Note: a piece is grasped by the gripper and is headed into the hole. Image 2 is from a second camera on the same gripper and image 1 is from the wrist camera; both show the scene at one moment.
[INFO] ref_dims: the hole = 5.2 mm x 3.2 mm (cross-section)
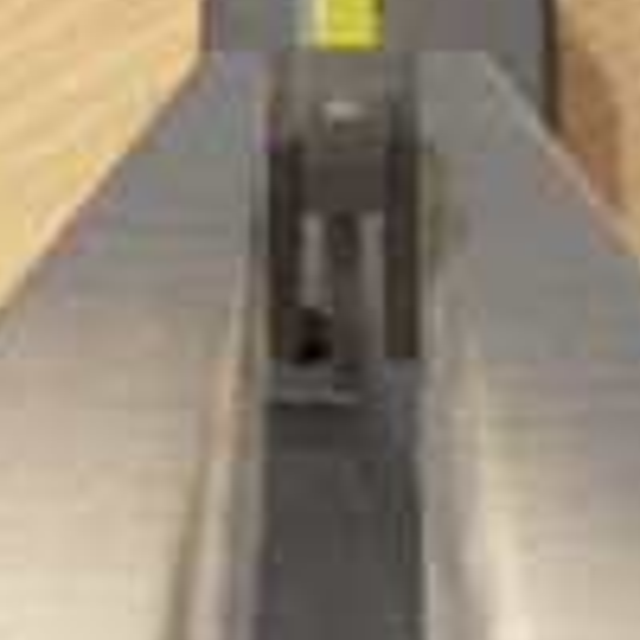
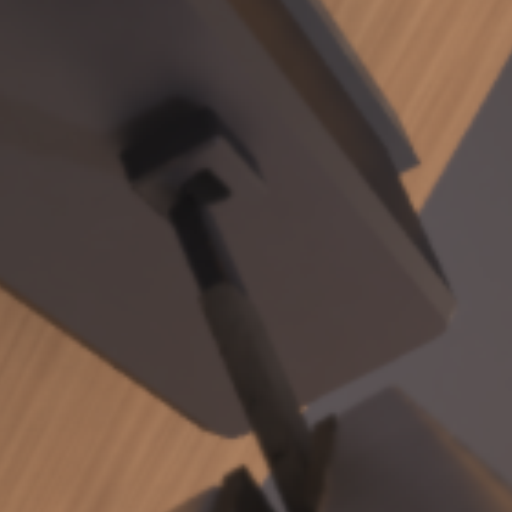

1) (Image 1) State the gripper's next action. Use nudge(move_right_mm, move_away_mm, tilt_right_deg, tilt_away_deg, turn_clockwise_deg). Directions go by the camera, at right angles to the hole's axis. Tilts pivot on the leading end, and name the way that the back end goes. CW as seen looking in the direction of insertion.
nudge(-1.9, -1.5, 2, -1, 1)

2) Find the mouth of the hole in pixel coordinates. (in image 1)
(314, 336)

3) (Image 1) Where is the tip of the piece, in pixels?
(339, 320)

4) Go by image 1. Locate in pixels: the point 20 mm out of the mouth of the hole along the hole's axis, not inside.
(322, 255)

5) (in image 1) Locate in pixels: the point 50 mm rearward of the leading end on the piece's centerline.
(345, 67)

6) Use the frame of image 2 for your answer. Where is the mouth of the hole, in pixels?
(202, 191)

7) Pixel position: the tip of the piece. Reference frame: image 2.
(188, 211)

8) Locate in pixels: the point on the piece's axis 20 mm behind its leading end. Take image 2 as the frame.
(276, 417)

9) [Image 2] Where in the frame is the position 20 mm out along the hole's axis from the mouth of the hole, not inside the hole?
(283, 401)

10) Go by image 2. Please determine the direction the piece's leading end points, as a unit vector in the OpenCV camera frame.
[-0.39, -0.81, 0.45]

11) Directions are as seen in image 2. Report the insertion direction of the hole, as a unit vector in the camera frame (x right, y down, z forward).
[-0.36, -0.82, 0.45]

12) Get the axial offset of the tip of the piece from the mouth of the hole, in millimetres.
0.2 mm

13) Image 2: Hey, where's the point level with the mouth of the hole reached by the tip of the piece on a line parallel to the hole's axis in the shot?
(187, 209)

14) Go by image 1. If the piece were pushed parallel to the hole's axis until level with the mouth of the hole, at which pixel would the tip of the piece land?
(339, 320)
